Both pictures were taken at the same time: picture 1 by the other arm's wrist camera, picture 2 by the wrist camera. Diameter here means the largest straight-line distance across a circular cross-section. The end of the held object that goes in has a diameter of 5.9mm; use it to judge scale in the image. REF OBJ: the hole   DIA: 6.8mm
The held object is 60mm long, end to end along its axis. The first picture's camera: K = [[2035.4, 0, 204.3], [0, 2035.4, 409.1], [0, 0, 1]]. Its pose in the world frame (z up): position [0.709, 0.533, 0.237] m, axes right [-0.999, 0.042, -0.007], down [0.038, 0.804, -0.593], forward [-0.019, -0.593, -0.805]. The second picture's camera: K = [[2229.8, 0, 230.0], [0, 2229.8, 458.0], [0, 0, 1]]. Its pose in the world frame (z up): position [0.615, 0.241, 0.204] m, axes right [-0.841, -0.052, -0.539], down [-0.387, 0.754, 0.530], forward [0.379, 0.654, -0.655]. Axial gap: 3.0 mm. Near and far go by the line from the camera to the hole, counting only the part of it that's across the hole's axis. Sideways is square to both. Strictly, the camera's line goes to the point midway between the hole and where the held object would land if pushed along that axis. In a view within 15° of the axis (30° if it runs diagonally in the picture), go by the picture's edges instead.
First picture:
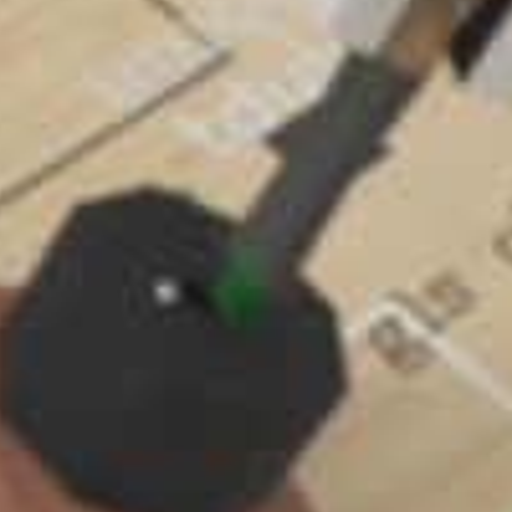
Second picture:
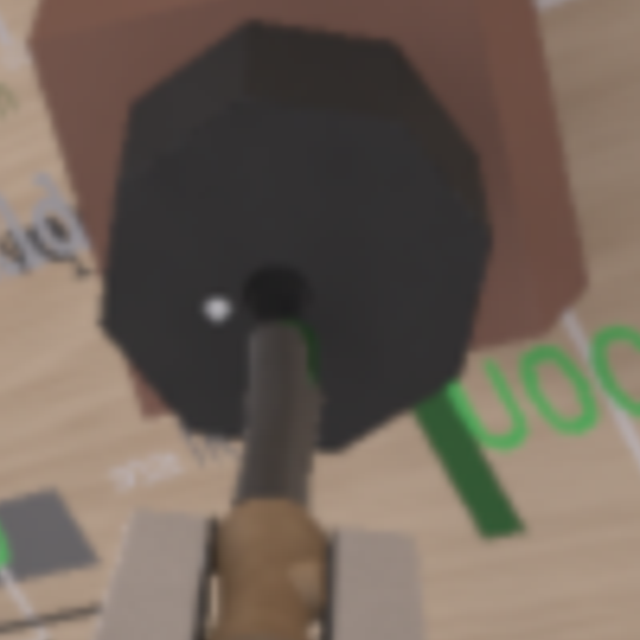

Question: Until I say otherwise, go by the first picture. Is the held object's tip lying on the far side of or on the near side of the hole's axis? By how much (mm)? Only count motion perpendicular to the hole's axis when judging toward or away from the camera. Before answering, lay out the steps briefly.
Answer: The first picture: tip at [232, 305], hole at [205, 297]
The second picture: tip at [288, 345], hole at [276, 294]
Let g be the gap along the axis, d the offset away from the first picture's camera, and s the offset to the right in the first picture
s ≈ 3.3 mm
In the first picture it looks 1.0 mm out along the axis: 0.85 g + 0.52 d = 1.0
In the second picture it looks 5.0 mm out along the axis: 0.44 g - 0.76 d + 0.48 s = 5.0
Solving: g = 2.9 mm, d = -2.8 mm
=> 2.8 mm to the near side
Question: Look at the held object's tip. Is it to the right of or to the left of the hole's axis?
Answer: right
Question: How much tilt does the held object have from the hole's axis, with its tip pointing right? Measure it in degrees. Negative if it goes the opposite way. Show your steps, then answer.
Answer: Tip at [232, 305]
30 mm back along its center line: [355, 112]
If it were straight, that would be at [364, 117]
The difference has a component of 10.5 px left
At about 8.96 px/mm, that's 10.5 / 8.96 = 1.2 mm
Its tail end leans asin(1.2 / 30) = 2° that way, so its tip points right
=> 2
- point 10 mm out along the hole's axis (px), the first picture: [245, 238]
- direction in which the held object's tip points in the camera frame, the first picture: [-0.45, 0.69, 0.57]
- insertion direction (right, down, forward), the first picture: [-0.48, 0.67, 0.56]
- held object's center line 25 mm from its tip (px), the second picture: [277, 465]
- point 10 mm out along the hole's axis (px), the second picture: [275, 339]
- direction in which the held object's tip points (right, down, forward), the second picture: [0.06, -0.48, 0.87]
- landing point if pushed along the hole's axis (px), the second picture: [288, 331]
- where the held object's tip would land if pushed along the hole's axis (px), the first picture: [220, 322]
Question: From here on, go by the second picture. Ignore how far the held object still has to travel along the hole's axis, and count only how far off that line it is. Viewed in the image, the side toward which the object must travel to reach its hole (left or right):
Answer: Left
